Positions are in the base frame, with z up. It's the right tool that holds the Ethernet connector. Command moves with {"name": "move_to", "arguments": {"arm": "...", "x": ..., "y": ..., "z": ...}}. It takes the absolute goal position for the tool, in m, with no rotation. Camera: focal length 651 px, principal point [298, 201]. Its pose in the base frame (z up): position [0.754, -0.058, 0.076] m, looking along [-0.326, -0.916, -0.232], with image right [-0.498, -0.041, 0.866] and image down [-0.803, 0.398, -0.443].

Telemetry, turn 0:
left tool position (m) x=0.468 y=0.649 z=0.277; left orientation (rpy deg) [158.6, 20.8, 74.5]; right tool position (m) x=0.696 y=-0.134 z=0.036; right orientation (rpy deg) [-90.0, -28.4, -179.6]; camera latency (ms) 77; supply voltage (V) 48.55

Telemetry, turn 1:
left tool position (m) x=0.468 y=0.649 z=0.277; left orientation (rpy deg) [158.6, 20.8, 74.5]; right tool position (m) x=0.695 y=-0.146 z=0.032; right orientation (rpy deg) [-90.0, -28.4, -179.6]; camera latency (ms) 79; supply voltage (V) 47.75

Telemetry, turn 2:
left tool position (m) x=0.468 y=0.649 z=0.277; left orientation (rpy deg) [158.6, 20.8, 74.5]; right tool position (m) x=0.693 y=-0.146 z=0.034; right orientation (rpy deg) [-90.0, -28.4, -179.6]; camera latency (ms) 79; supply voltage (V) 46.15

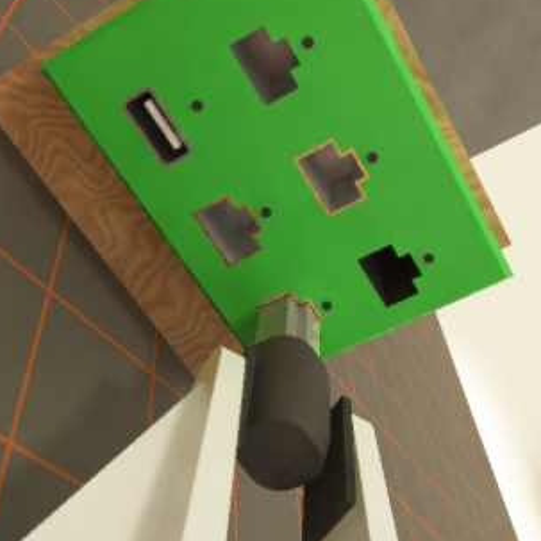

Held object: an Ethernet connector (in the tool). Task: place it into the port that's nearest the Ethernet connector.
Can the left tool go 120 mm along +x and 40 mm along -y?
{"name": "move_to", "arguments": {"arm": "left", "x": 0.588, "y": 0.609, "z": 0.277}}
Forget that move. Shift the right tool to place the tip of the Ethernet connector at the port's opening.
{"name": "move_to", "arguments": {"arm": "right", "x": 0.693, "y": -0.146, "z": 0.034}}
